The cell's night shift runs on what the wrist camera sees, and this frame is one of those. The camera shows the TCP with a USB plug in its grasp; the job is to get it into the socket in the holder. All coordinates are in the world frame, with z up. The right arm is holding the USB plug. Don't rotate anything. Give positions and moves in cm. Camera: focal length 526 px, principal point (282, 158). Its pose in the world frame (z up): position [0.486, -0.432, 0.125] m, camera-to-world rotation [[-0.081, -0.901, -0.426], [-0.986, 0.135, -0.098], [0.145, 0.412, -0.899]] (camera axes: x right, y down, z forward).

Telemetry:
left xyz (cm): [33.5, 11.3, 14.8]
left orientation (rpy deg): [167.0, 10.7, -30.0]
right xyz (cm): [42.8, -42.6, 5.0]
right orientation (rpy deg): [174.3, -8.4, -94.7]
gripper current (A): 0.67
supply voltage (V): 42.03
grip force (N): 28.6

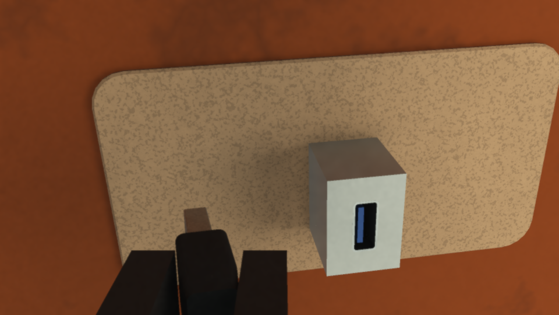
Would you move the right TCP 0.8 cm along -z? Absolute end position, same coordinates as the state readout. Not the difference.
[42.8, -42.6, 4.2]
